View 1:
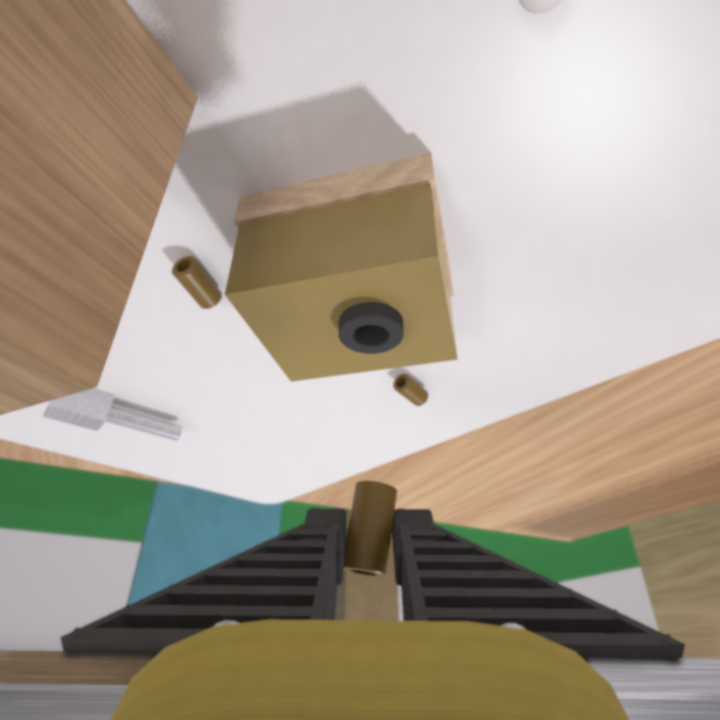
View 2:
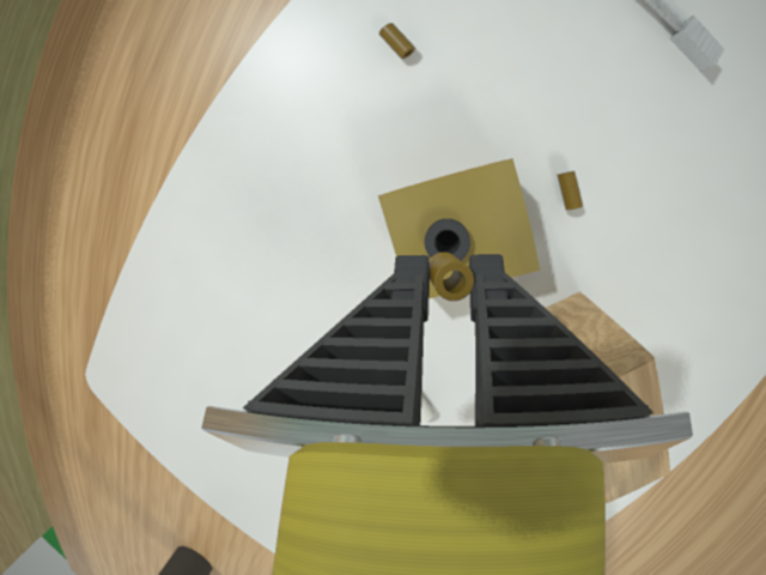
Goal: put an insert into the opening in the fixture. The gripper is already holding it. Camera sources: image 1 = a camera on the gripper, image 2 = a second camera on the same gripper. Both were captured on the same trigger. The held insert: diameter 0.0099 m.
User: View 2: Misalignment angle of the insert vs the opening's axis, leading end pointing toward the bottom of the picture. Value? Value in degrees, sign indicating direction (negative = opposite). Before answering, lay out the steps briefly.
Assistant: Leading end at (443, 269)
10 mm back along its center line: (448, 275)
If it were straight, that would be at (442, 277)
The difference has a component of 1.6 px toward the top of the picture
At about 3.68 px/mm, that's 1.6 / 3.68 = 0.4 mm
Its rear end leans asin(0.4 / 10) = 2° that way, so its leading end points toward the bottom of the picture
Final answer: +2

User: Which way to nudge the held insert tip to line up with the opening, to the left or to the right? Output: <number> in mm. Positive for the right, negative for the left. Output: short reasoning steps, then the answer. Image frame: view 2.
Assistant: Leading end at (443, 269), opening at (447, 242)
Gap along the axis ≈ 45.0 mm
Pushed straight in, it lands at (444, 246)
Its miss has a component of 2.7 px to the left
Scale that way ≈ 2.47 px/mm
Offset = 2.7 / 2.47 = 1.1 mm
Final answer: +1.1

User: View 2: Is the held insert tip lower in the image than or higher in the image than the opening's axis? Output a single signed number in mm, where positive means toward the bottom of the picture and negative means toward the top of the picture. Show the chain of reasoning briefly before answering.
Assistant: Leading end at (443, 269), opening at (447, 242)
Gap along the axis ≈ 45.0 mm
Pushed straight in, it lands at (444, 246)
Its miss has a component of 4.2 px toward the bottom of the picture
Scale that way ≈ 2.45 px/mm
Offset = 4.2 / 2.45 = 1.7 mm
Final answer: +1.7

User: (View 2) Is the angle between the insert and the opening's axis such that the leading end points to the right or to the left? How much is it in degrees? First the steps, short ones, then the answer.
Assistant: Leading end at (443, 269)
10 mm back along its center line: (448, 275)
If it were straight, that would be at (442, 277)
The difference has a component of 5.9 px to the right
At about 3.76 px/mm, that's 5.9 / 3.76 = 1.6 mm
Its rear end leans asin(1.6 / 10) = 9° that way, so its leading end points to the left
Final answer: 9 degrees left
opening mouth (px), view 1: (370, 336)
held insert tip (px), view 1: (376, 487)
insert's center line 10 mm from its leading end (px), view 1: (369, 531)
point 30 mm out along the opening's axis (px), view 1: (371, 432)
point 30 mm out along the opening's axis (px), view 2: (447, 255)
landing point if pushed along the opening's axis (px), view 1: (375, 333)

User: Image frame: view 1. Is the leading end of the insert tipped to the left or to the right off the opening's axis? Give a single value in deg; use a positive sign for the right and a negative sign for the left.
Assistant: +9

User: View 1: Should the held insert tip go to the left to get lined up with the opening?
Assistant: yes

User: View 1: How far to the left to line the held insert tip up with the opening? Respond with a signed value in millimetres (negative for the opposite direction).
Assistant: +1.2
